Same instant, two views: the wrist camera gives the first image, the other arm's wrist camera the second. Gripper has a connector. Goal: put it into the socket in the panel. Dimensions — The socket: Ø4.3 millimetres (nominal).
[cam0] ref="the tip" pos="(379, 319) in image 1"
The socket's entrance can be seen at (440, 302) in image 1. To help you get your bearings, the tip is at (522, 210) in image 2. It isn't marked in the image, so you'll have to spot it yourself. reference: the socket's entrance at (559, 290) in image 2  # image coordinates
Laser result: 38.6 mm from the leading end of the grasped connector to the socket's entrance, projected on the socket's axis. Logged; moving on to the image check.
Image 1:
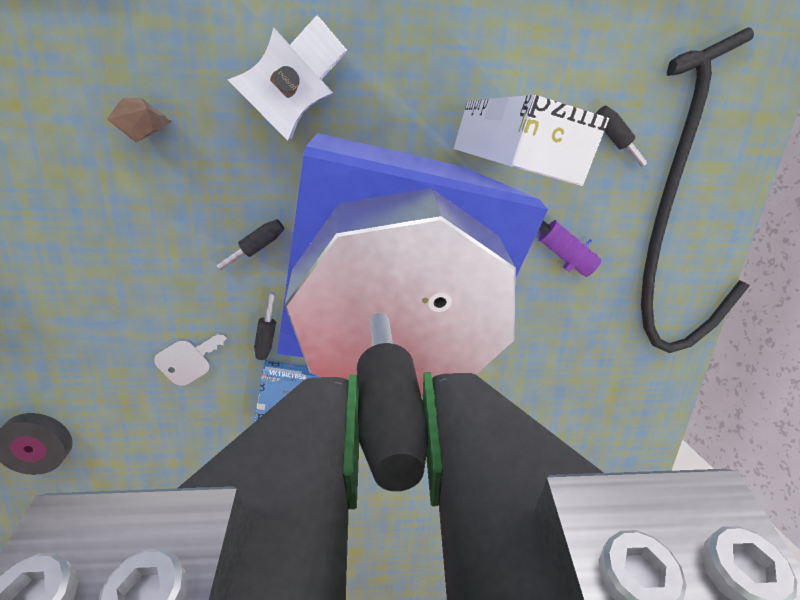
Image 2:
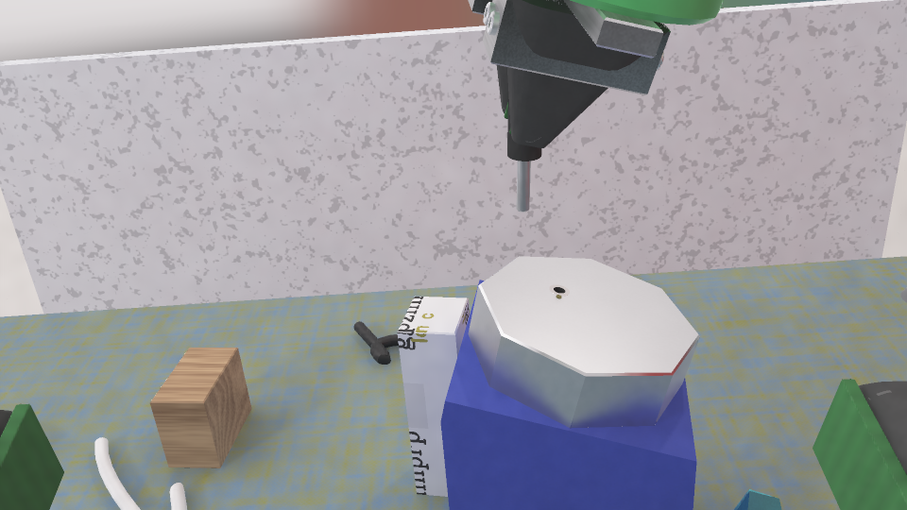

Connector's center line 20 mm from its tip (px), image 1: (386, 374)
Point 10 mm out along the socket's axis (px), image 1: (444, 322)
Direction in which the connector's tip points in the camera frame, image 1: [-0.10, -0.43, 0.90]
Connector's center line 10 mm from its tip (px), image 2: (523, 180)
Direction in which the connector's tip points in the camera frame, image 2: [0.01, 0.88, 0.47]
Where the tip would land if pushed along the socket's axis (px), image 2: (498, 315)
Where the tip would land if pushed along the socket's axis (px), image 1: (374, 234)
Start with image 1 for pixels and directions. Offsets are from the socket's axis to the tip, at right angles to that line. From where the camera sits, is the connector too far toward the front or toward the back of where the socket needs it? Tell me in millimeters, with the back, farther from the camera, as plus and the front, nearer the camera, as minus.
-27 mm
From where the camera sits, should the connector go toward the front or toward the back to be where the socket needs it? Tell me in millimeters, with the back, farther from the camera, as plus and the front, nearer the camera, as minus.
+27 mm
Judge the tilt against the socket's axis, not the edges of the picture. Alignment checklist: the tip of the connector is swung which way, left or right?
left
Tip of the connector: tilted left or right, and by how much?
Left by 3°
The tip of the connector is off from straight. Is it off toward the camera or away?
away
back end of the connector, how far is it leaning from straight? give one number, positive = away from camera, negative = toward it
-10°
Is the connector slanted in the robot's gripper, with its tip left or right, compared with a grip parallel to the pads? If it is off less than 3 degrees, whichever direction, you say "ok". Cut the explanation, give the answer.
Left
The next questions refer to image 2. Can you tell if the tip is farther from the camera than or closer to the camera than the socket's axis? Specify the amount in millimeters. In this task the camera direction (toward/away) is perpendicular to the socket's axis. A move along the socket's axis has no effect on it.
26 mm closer
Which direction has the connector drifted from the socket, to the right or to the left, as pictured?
It has drifted to the left.
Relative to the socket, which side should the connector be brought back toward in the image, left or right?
Right
